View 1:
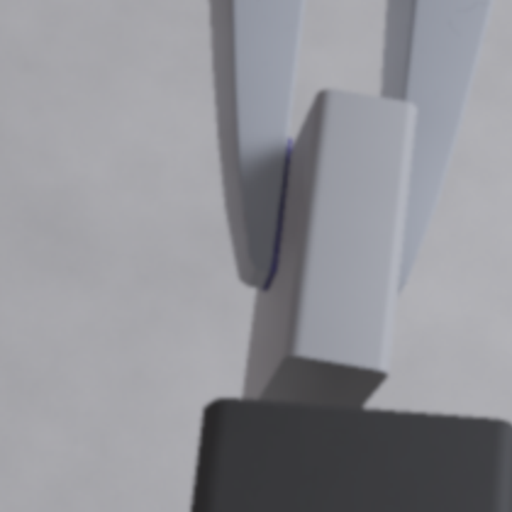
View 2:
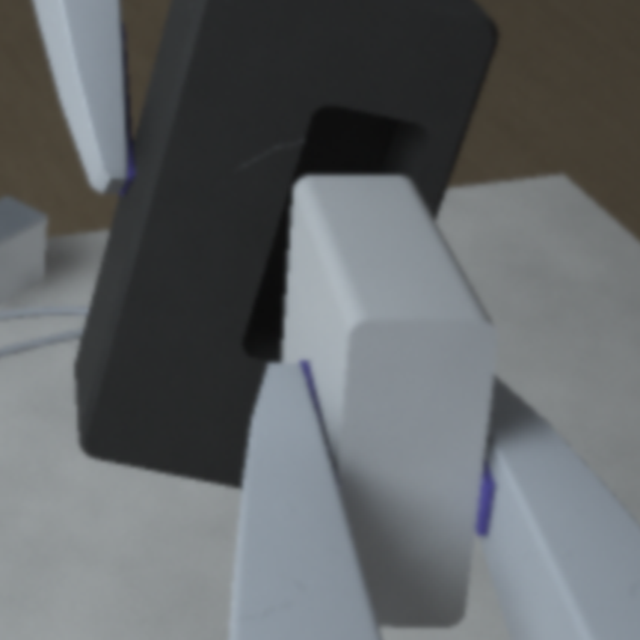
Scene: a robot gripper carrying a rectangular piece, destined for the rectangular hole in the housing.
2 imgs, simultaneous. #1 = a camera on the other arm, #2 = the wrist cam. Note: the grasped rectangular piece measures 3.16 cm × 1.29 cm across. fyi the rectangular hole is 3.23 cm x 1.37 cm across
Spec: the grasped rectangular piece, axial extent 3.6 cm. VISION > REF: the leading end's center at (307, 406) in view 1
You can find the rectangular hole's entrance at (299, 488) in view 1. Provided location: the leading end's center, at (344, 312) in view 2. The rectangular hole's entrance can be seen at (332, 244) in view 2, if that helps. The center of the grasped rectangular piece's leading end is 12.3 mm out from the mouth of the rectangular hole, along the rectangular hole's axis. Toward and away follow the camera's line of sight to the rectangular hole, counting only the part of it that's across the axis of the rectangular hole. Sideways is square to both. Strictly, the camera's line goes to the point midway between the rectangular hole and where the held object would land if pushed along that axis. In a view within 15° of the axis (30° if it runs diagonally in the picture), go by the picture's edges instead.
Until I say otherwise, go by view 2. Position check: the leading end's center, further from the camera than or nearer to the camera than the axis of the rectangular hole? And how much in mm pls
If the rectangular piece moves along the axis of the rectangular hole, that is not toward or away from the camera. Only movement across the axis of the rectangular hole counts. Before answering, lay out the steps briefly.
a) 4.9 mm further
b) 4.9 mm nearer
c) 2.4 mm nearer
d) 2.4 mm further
View 2: leading end at (344, 312), rectangular hole at (332, 244)
View 1: leading end at (307, 406), rectangular hole at (299, 488)
Let g be the gap along the axis, d the offset away from view 2's camera, and s the offset to the right in view 2
s ≈ -1.6 mm
In view 2 it looks 7.3 mm out along the axis: 0.42 g + 0.91 d + 0.01 s = 7.3
In view 1 it looks 10.7 mm out along the axis: 0.95 g - 0.26 d + 0.19 s = 10.7
Solving: g = 12.2 mm, d = 2.4 mm
Final answer: d
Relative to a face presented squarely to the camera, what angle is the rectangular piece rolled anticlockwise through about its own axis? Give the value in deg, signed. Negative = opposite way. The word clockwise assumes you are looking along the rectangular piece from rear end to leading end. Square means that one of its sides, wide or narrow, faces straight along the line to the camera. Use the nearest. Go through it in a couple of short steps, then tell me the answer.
Across its leading end, its midline runs from (285, 311) to (404, 312)
Square to the camera, that would run from (288, 332) to (401, 291)
So it's rolled about 23° clockwise
Final answer: -23
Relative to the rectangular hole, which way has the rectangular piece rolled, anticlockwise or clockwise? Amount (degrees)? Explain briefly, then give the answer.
Across its leading end, its midline runs from (285, 311) to (404, 312)
Matched to the rectangular hole, that would run from (287, 299) to (401, 324)
So it's rolled about 13° anticlockwise
Final answer: Anticlockwise, 13°
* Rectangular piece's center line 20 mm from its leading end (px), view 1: (323, 267)
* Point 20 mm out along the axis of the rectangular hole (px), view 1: (314, 343)
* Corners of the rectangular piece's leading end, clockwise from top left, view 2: (294, 175), (417, 176), (392, 440), (277, 439)
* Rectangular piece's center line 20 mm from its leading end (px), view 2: (376, 395)
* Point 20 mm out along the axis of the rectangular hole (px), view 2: (363, 319)
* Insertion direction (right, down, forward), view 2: [0.02, -0.40, 0.91]
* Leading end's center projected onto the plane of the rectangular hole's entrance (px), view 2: (326, 266)
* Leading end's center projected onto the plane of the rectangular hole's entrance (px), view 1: (297, 495)
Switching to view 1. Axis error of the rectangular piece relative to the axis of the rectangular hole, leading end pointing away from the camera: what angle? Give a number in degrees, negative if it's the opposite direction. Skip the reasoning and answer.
+1
